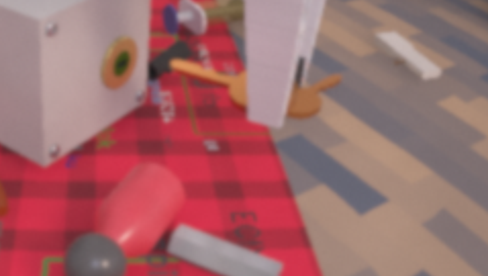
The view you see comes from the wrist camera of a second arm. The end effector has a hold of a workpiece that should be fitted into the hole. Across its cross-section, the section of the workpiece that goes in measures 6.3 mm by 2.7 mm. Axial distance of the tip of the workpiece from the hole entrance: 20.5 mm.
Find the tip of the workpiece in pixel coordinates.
(171, 64)
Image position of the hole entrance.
(121, 63)
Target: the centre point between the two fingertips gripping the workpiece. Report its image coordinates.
(277, 100)
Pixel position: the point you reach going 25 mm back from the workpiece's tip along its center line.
(223, 79)
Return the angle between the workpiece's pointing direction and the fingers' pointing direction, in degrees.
89 degrees
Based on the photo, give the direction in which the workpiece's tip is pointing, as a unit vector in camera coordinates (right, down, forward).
[-0.80, -0.27, 0.53]
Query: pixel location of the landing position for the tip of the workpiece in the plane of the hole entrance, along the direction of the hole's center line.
(133, 49)
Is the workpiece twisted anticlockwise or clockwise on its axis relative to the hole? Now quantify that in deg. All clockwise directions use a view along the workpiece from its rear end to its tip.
Can't tell exactly from this view: probably between 2 degrees anticlockwise and 64 degrees anticlockwise. I'd look again from closer, or from another side.
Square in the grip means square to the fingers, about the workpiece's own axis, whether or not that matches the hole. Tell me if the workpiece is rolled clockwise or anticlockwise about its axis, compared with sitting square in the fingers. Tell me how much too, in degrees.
Hard to tell from this view: probably between 34 degrees clockwise and 28 degrees anticlockwise. I'd look again from closer, or from another side.
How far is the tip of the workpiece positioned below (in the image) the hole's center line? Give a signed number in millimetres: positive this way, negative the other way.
-7.7
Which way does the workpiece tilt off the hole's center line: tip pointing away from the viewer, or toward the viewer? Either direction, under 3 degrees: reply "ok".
ok
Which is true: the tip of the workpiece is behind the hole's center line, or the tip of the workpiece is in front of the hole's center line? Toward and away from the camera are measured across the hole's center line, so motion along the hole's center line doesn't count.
Behind
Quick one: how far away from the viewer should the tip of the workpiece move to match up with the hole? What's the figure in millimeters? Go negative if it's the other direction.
-5.3
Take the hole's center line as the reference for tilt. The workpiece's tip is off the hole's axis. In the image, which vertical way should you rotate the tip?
Up
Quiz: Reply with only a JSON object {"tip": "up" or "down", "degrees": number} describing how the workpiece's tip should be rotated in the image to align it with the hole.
{"tip": "up", "degrees": 4}
